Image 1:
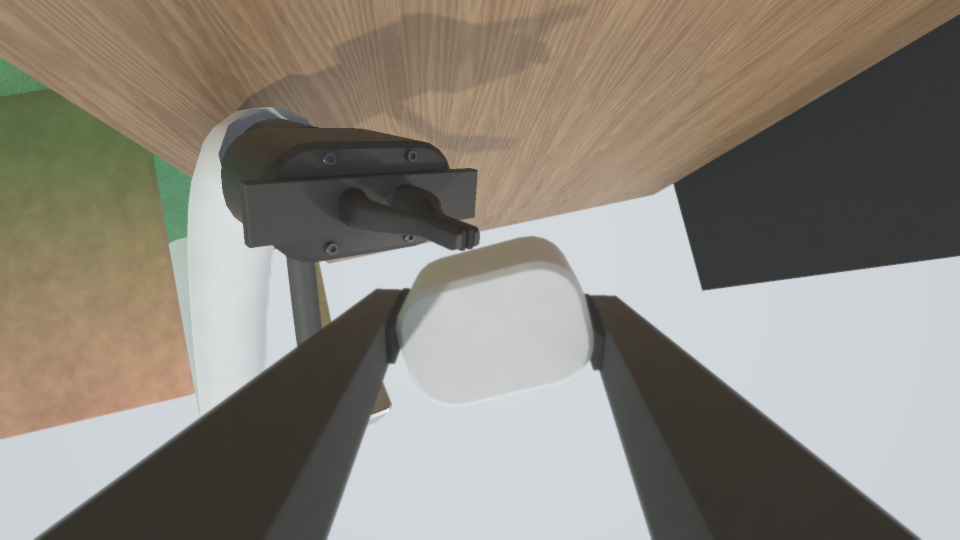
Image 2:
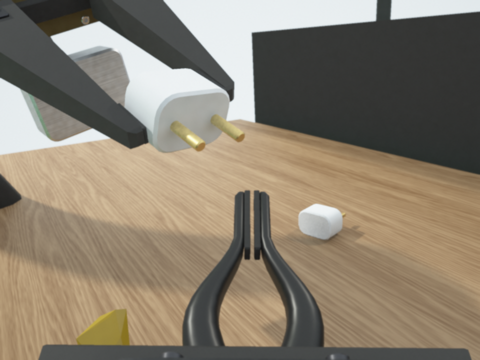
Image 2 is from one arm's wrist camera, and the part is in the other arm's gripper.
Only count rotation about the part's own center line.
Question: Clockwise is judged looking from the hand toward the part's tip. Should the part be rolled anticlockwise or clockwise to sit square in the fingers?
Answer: Clockwise
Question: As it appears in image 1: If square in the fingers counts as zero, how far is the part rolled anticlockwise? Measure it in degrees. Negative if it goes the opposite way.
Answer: 16
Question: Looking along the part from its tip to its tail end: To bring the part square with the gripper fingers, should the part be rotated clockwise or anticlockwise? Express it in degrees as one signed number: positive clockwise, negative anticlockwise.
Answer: -16
